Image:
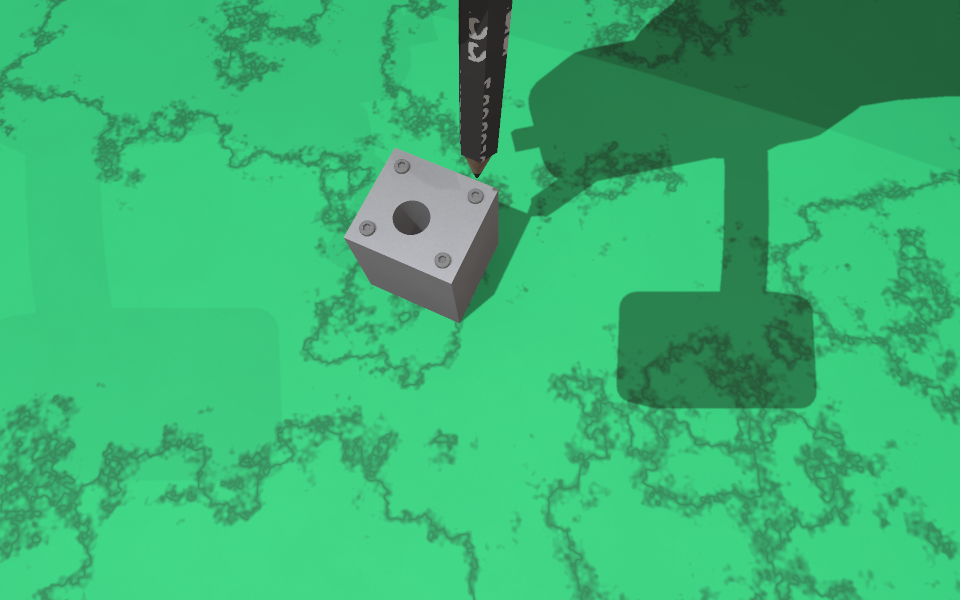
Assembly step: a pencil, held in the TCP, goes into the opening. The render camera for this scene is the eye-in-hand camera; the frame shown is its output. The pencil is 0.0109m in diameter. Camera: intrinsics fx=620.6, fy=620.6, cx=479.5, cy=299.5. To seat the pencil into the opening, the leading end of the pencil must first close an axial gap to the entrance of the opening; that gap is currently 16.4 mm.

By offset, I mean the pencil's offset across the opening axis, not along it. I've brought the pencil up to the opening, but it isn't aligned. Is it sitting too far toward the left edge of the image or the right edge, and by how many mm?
The right edge, 21.4 mm
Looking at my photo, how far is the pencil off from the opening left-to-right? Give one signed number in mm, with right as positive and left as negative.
+21.4 mm
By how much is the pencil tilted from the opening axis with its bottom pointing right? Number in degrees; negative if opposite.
-3
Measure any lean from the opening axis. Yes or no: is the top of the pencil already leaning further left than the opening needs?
no
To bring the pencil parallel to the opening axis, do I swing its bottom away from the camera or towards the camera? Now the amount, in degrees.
1 degree towards
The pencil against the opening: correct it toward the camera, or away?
toward the camera
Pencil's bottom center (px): (476, 176)
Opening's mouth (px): (411, 217)
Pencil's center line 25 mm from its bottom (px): (479, 126)
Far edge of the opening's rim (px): (408, 200)
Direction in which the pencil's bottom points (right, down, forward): [-0.03, 0.30, 0.95]
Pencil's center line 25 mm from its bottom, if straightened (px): (473, 126)
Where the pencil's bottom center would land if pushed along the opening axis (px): (478, 202)
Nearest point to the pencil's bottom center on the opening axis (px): (404, 192)
